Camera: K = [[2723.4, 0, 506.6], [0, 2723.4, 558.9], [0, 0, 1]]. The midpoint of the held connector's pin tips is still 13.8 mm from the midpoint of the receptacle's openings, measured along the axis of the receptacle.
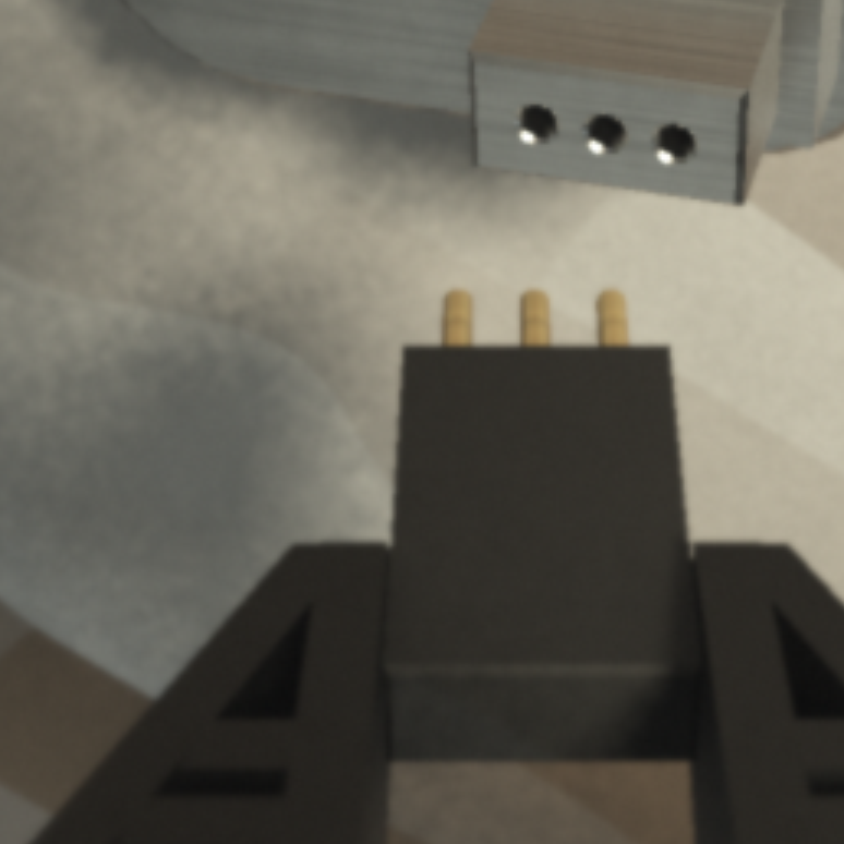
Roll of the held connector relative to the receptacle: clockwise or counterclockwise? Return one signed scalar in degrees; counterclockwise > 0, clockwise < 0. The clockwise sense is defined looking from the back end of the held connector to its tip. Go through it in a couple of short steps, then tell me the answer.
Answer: Across its tip, its midline runs from (444, 302) to (624, 302)
Matched to the receptacle, that would run from (444, 302) to (624, 302)
So it's rolled about 0°
Answer: 0
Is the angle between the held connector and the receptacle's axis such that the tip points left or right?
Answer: Left
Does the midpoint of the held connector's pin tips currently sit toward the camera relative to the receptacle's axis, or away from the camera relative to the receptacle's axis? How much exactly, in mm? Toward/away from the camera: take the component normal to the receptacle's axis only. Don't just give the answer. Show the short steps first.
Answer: Tip at (534, 302), receptacle at (605, 133)
Gap along the axis ≈ 13.8 mm
Pushed straight in, it lands at (607, 127)
Its miss has a component of 6.8 px toward the camera
Scale that way ≈ 16.09 px/mm
Offset = 6.8 / 16.09 = 0.4 mm
Answer: Toward, 0.4 mm
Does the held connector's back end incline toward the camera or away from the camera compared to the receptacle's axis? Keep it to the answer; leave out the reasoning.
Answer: Toward
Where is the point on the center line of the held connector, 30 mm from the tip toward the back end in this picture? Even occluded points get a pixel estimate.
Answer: (541, 700)
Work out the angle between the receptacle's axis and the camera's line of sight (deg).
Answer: 38°
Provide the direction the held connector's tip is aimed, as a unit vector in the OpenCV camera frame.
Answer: [0.00, -0.57, 0.82]
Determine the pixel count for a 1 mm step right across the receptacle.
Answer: 20.2
